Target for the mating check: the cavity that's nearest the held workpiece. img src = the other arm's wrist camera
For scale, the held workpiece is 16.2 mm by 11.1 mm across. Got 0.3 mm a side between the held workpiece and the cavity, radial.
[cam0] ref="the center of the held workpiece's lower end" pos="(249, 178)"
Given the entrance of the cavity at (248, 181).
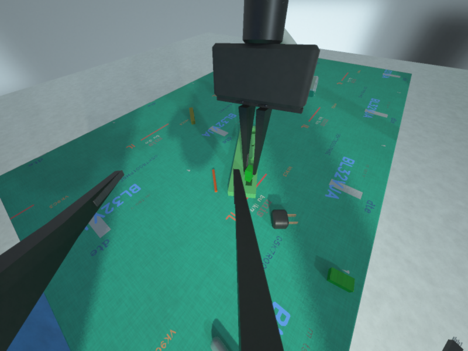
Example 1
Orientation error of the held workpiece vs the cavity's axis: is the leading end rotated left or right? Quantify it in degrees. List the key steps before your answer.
Leading end at (249, 178)
20 mm back along its center line: (249, 171)
If it were straight, that would be at (249, 171)
The difference has a component of 0.3 px right
At about 0.56 px/mm, that's 0.3 / 0.56 = 0.5 mm
Its back end leans asin(0.5 / 20) = 1° that way, so its leading end points left
So: 1 deg left
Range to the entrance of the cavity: 32.4 cm
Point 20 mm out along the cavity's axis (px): (249, 175)
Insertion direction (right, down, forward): [0.03, 0.64, 0.77]

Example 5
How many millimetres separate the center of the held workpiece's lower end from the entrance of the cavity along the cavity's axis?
Unclear from this far: roughly 0 to 32 mm. A closer look would settle it.
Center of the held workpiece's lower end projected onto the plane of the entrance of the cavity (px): (248, 181)
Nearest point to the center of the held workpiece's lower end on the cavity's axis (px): (248, 178)
